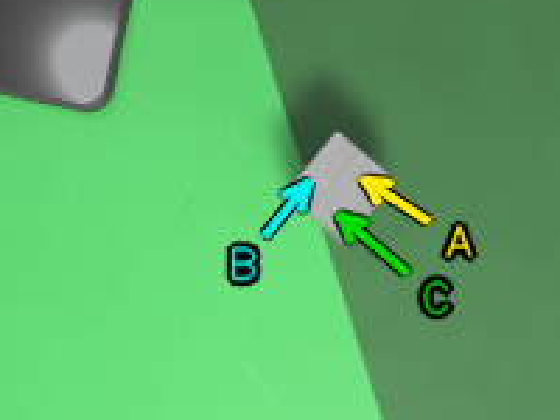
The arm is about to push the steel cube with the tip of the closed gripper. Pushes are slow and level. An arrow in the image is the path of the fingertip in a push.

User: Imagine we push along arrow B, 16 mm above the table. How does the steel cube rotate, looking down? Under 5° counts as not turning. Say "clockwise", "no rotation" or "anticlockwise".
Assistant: clockwise
